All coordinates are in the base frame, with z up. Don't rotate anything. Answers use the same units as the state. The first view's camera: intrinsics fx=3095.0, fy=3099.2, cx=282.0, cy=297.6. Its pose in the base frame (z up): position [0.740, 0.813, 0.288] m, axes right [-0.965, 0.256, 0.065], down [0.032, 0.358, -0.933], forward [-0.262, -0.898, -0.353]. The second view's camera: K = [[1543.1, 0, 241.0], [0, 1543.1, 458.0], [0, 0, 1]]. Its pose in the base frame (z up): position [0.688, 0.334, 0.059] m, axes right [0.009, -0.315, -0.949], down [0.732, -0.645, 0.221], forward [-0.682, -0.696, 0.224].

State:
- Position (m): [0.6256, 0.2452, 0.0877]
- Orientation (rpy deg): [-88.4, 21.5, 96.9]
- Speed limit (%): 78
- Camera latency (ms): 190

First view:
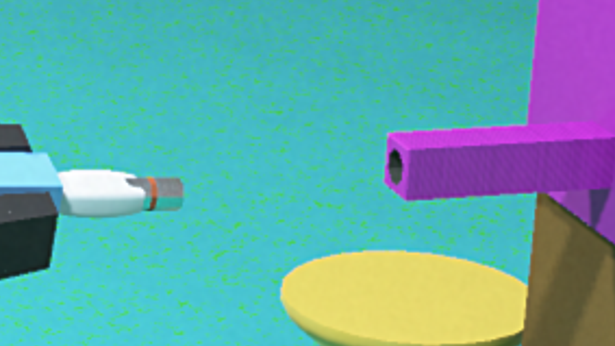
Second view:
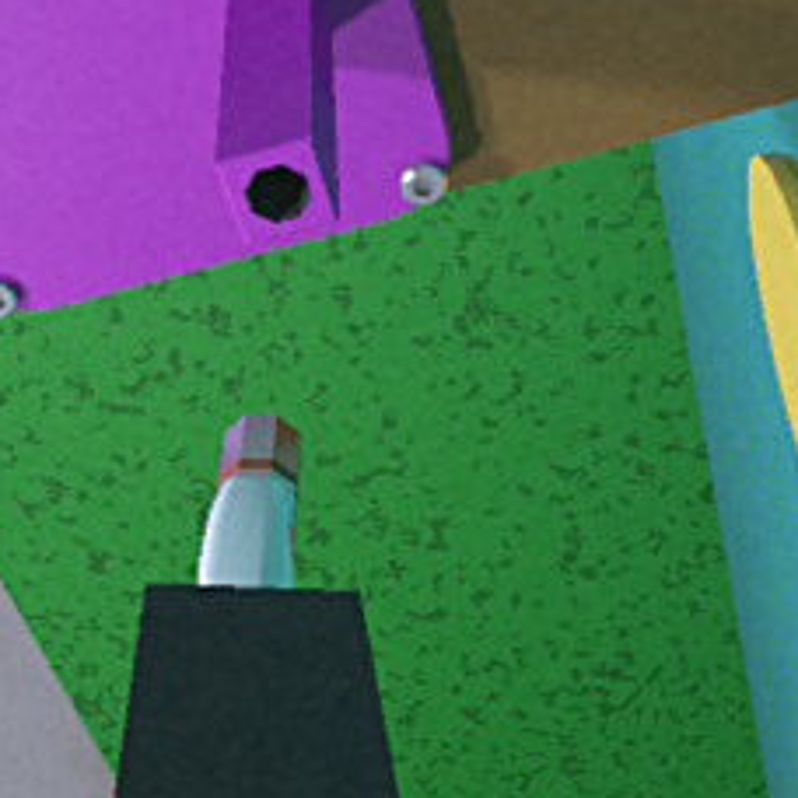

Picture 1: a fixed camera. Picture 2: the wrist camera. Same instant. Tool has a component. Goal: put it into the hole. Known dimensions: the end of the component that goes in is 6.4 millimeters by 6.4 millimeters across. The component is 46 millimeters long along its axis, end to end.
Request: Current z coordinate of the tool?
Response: 0.0877 m
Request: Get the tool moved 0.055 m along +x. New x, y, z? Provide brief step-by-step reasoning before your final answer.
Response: Now at [0.6256, 0.2452, 0.0877]
Move by [0.0550, 0.0000, 0.0000]
x: 0.6256 + 0.0550 = 0.6806
y: 0.2452 + 0.0000 = 0.2452
z: 0.0877 + 0.0000 = 0.0877
Answer: [0.6806, 0.2452, 0.0877]
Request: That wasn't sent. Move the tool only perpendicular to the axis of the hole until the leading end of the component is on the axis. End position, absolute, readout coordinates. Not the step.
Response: [0.6262, 0.2395, 0.0886]
